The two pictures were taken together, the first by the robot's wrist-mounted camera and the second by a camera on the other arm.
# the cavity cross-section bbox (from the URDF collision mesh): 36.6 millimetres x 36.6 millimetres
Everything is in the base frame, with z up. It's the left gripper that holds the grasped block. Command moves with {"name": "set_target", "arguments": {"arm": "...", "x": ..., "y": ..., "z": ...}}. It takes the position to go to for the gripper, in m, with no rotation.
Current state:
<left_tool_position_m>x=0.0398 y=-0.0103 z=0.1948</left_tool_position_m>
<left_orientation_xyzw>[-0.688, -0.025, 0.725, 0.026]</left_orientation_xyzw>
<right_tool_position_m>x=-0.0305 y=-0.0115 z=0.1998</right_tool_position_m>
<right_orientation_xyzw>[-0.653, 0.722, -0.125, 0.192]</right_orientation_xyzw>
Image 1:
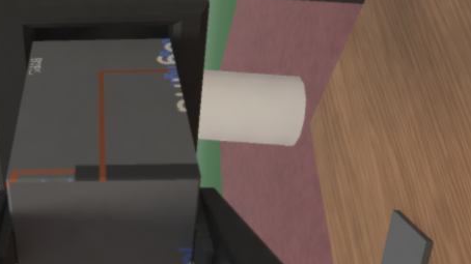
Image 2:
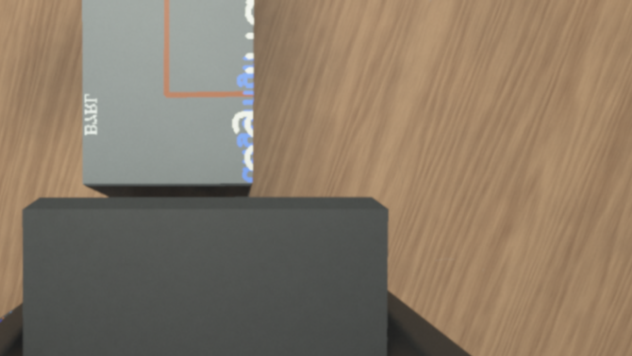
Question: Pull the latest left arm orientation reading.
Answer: [-0.688, -0.025, 0.725, 0.026]

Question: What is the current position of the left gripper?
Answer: x=0.0398 y=-0.0103 z=0.1948
